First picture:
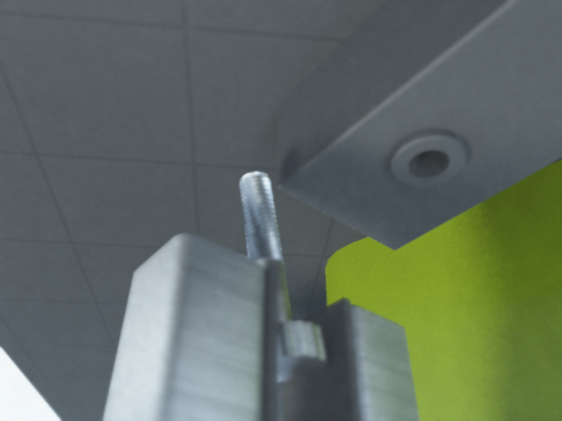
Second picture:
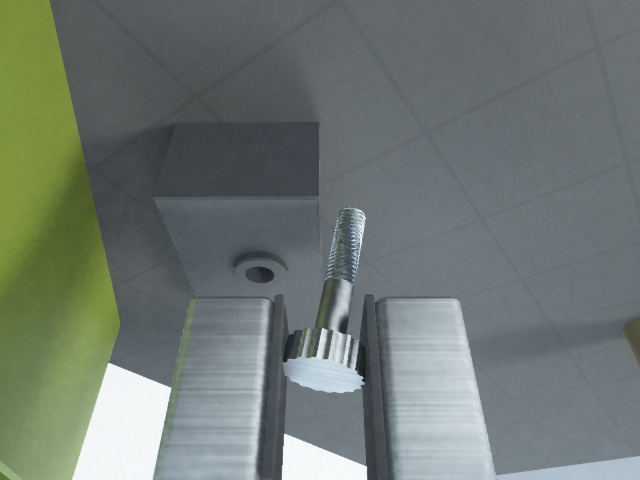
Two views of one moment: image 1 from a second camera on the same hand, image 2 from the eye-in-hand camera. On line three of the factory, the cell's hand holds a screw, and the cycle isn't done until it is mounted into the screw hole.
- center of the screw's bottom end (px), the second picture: (352, 215)
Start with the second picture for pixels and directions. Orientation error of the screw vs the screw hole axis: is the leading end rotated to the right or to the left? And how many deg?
right, 10.0 deg
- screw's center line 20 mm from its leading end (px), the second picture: (333, 312)
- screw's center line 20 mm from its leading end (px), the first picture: (270, 296)
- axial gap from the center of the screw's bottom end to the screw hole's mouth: 0.001 m
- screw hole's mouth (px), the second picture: (259, 275)
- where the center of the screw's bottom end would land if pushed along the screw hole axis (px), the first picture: (254, 177)
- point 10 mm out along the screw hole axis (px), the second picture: (255, 316)
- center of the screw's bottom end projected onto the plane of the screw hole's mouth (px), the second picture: (351, 213)
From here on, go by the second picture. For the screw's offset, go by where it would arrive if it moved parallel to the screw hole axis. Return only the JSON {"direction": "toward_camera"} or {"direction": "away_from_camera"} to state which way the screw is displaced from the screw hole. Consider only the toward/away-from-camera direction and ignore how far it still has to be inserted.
{"direction": "toward_camera"}
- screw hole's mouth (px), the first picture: (428, 164)
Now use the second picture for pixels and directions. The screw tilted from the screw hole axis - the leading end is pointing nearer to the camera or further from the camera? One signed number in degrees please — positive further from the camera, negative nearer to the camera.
-1.3
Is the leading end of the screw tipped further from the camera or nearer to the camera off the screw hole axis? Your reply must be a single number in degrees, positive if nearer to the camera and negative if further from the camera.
1.3
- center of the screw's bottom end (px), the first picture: (254, 180)
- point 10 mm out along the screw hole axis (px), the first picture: (440, 215)
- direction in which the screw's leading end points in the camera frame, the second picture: [0.18, -0.77, 0.61]
